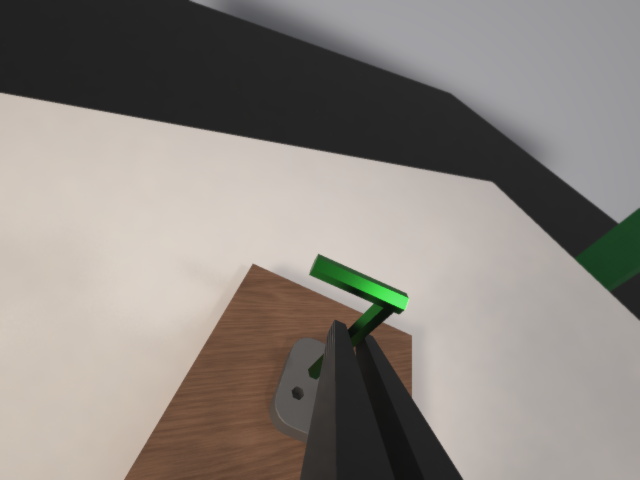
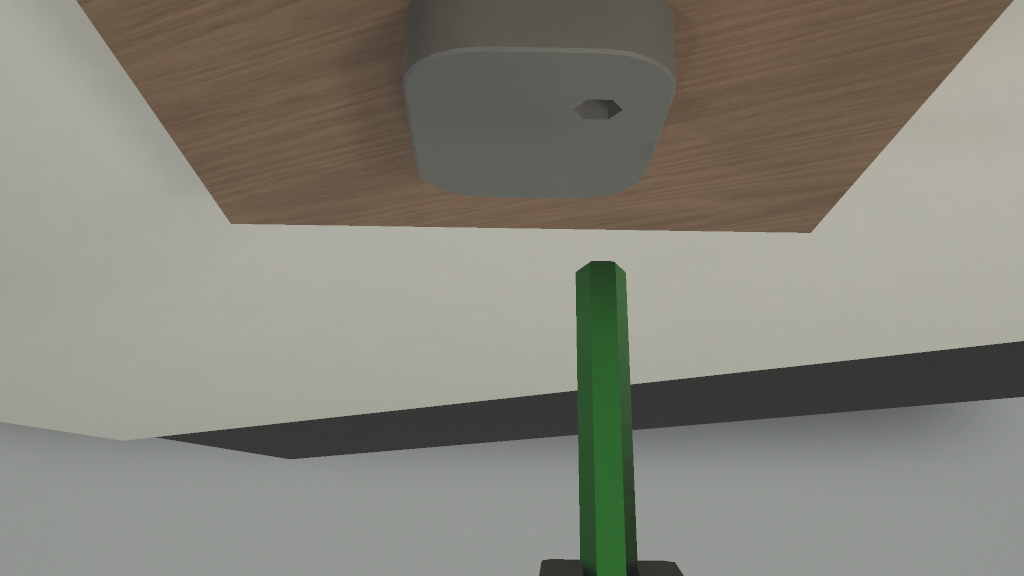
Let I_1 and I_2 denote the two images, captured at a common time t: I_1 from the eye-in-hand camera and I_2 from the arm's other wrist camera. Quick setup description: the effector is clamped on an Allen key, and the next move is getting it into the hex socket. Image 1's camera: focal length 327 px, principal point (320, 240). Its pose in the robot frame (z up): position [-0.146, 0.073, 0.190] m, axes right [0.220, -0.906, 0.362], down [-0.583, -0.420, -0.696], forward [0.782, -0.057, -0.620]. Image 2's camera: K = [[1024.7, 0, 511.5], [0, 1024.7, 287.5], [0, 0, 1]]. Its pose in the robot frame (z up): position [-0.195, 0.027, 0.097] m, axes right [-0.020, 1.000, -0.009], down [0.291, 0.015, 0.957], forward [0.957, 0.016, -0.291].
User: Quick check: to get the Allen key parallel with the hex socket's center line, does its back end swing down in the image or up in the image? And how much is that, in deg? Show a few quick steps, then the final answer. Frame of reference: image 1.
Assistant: Tip at (314, 372)
50 mm back along its center line: (360, 329)
If it were straight, that would be at (362, 310)
The difference has a component of 18.8 px down in the image
At about 2.42 px/mm, that's 18.8 / 2.42 = 7.8 mm
Its back end leans asin(7.8 / 50) = 9° that way, so its tip points up in the image
Answer: Up, 9 degrees
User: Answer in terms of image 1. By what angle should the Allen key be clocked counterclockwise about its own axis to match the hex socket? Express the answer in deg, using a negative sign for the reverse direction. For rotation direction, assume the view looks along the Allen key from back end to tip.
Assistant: -1
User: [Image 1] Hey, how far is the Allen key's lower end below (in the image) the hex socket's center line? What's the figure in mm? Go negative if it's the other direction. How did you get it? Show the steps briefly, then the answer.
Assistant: Tip at (314, 372), hex socket at (297, 393)
Gap along the axis ≈ 23.6 mm
Pushed straight in, it lands at (297, 393)
Its miss has a component of 0.1 px down in the image
Scale that way ≈ 2.02 px/mm
Offset = 0.1 / 2.02 = 0.0 mm
Answer: 0.0
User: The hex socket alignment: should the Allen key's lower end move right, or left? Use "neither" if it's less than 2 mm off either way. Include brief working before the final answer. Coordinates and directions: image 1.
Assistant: Tip at (314, 372), hex socket at (297, 393)
Gap along the axis ≈ 23.6 mm
Pushed straight in, it lands at (297, 393)
Its miss has a component of 0.0 px left
Scale that way ≈ 1.91 px/mm
Offset = 0.0 / 1.91 = 0.0 mm
Answer: neither
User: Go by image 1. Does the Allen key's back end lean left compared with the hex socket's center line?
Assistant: Yes
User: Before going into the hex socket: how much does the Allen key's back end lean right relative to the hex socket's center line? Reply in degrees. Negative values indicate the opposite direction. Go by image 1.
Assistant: -2
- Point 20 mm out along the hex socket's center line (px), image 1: (311, 375)
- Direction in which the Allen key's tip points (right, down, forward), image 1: [-0.33, 0.59, 0.74]
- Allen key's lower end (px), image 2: (600, 269)
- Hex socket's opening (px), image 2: (597, 109)
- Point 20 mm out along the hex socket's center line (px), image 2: (600, 244)
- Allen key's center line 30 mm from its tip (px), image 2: (606, 491)
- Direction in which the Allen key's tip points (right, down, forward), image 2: [0.01, -0.90, 0.44]
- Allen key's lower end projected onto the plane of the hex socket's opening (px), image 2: (598, 109)
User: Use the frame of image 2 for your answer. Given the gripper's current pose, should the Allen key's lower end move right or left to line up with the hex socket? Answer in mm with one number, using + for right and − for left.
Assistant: 0.0
